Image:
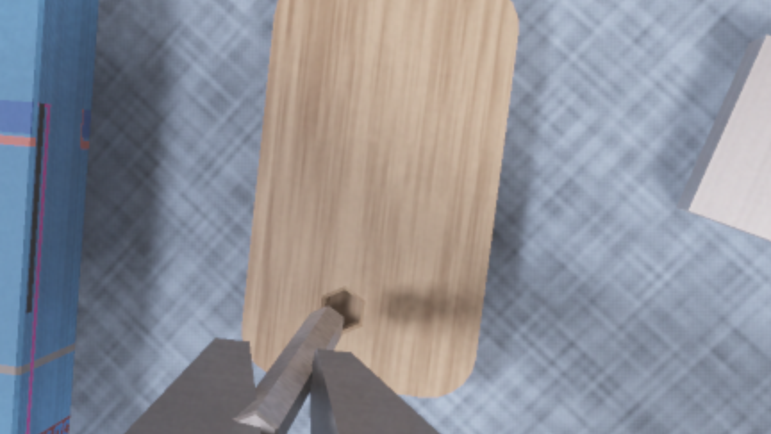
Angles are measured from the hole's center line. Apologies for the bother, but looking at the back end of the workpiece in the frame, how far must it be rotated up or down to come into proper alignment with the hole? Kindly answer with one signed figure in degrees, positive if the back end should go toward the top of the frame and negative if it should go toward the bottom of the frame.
+4.9°
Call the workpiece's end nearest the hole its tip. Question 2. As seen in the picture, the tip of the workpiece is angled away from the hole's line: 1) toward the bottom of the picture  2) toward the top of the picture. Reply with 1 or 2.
2
